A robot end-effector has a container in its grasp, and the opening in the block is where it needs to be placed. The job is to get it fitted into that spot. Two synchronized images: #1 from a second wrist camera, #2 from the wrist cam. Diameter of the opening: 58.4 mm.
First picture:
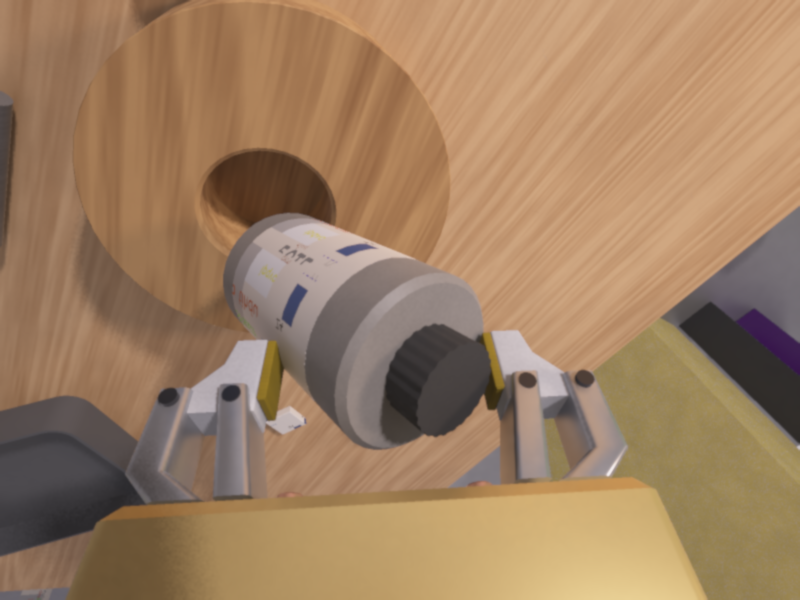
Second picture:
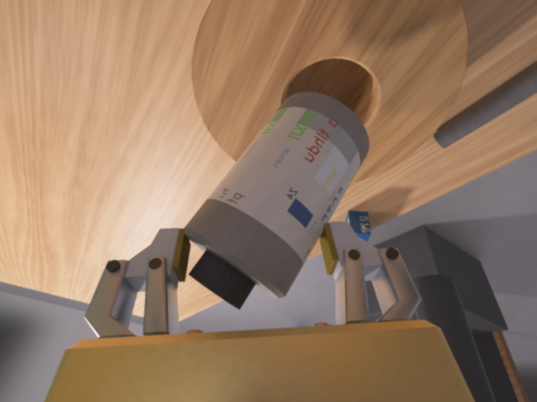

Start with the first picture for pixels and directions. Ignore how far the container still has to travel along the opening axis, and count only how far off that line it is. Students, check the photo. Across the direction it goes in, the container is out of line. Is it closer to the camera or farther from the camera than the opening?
Farther

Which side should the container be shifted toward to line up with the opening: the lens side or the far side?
the lens side

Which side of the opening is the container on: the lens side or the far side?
the far side

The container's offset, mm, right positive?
7 mm

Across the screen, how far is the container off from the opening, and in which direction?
7 mm to the right

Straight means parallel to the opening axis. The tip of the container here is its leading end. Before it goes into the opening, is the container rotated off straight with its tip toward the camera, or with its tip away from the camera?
It's rotated with its tip away from the camera.

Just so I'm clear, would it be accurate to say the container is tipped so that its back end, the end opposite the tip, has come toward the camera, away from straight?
Yes

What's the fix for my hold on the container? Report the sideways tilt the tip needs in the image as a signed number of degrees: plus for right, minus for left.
23°
